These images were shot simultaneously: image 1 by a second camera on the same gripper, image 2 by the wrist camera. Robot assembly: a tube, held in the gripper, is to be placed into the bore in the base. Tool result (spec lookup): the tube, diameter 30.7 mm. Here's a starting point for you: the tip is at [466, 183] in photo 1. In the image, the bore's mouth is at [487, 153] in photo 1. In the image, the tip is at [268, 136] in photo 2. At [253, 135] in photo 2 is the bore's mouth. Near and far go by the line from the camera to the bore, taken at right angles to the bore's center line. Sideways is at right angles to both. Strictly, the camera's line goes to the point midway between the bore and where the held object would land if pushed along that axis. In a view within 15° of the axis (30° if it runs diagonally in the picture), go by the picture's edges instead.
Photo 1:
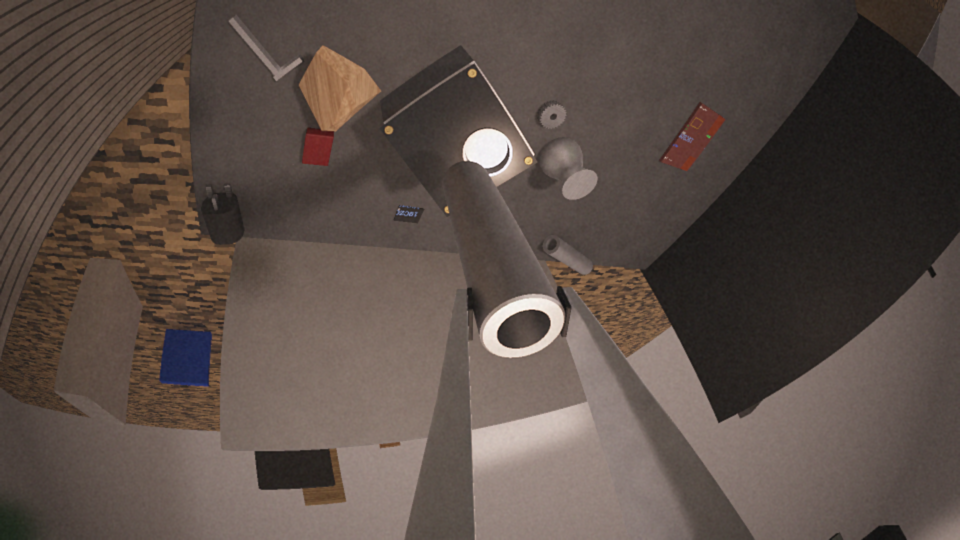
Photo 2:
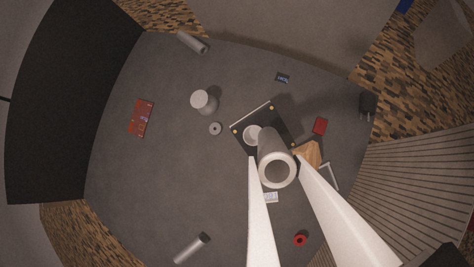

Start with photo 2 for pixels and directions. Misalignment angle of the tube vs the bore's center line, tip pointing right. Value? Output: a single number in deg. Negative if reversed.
5
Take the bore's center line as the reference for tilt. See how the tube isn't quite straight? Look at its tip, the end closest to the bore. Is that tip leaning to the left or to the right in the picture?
Right
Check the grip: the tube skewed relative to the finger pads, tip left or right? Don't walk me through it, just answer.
Right
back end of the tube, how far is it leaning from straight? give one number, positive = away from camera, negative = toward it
-8°
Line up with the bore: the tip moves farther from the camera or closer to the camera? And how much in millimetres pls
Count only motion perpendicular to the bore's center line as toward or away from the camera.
Farther, 0.8 mm
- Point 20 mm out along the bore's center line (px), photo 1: [489, 159]
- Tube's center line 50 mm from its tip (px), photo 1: [481, 219]
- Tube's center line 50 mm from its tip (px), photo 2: [270, 145]
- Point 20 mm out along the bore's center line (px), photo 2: [255, 139]
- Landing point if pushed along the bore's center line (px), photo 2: [263, 129]
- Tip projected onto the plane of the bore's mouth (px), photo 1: [465, 166]
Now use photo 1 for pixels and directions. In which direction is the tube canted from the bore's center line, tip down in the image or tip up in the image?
Up
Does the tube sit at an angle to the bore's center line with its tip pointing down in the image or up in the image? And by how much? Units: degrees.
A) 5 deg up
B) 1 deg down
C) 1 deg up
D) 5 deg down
A
